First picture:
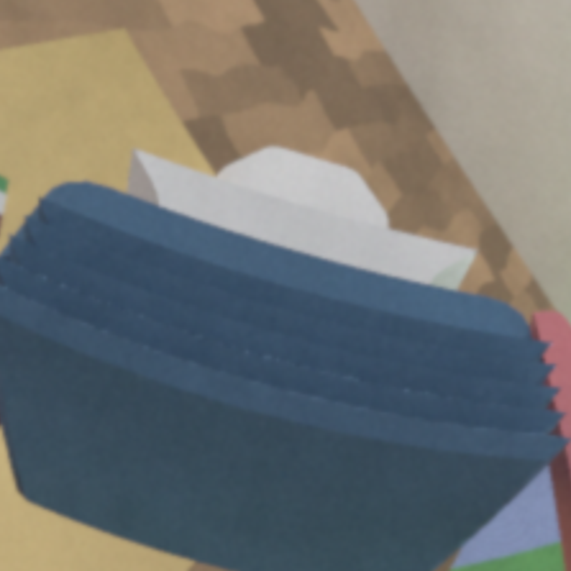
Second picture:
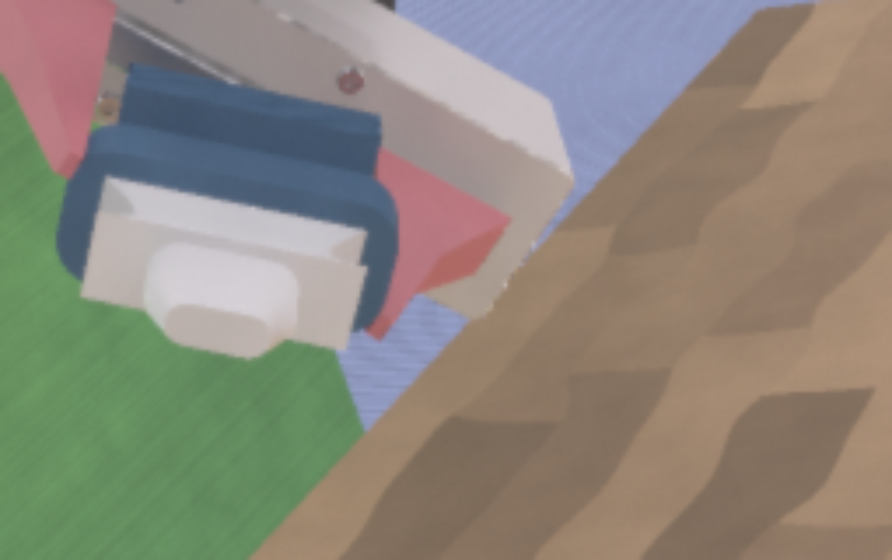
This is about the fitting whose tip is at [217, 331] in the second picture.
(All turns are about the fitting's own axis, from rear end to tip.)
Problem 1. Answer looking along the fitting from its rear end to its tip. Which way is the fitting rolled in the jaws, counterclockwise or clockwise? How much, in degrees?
Clockwise, 18°

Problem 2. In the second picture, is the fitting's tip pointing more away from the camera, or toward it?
Toward

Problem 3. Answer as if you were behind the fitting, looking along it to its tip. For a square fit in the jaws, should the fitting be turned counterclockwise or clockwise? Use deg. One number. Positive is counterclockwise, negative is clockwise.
18
